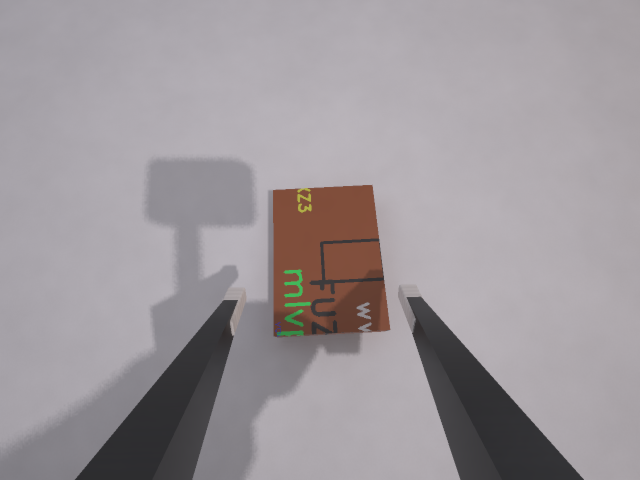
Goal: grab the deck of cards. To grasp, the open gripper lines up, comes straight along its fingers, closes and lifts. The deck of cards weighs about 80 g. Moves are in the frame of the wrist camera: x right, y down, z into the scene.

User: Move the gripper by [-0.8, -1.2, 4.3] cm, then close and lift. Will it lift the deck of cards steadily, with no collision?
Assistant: No

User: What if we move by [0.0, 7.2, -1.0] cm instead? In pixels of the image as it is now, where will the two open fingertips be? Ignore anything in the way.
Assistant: [241, 457] and [403, 454]

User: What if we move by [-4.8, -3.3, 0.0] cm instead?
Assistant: [147, 224] and [299, 222]

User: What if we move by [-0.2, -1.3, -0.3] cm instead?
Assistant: [241, 267] and [396, 265]

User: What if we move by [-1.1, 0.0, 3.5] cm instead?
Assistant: [241, 283] and [364, 281]
